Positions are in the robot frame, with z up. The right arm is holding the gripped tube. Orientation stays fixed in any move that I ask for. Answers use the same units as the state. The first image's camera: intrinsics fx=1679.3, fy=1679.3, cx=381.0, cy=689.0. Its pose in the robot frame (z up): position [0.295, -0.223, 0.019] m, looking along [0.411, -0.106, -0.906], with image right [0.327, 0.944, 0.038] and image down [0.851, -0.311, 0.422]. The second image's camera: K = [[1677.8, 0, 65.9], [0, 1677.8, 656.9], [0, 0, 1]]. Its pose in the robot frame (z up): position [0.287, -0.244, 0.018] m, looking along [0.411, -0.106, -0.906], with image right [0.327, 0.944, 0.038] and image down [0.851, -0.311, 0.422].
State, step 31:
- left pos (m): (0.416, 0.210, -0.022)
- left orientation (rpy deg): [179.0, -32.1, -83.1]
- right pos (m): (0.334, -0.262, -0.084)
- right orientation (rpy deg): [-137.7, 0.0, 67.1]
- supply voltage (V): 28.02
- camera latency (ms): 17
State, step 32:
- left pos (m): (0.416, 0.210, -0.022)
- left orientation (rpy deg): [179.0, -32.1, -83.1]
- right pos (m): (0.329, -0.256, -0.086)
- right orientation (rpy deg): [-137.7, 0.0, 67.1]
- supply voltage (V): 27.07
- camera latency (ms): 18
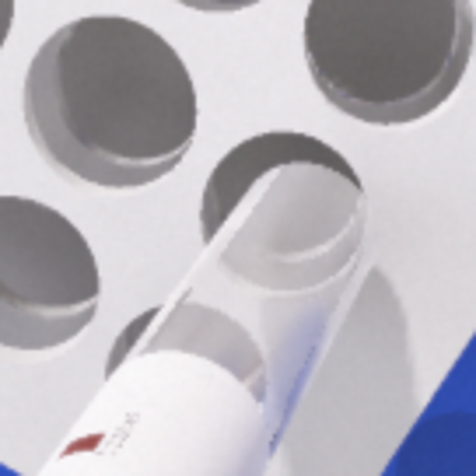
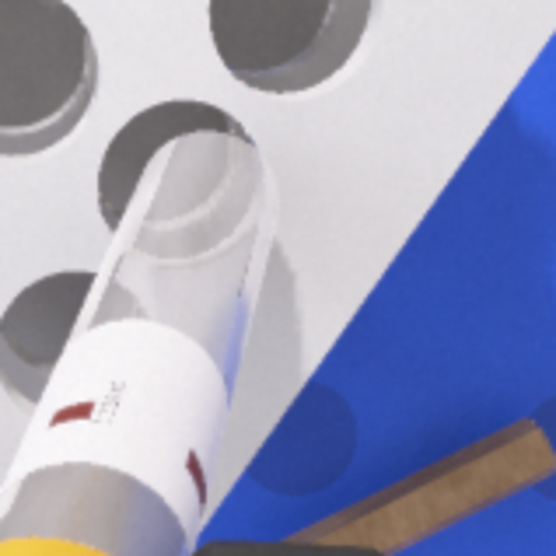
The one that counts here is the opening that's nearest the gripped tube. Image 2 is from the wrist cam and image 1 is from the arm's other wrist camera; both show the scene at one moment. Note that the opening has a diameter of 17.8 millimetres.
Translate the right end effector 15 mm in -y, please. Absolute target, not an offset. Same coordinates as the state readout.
(0.329, -0.271, -0.086)
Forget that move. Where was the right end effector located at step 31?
(0.334, -0.262, -0.084)
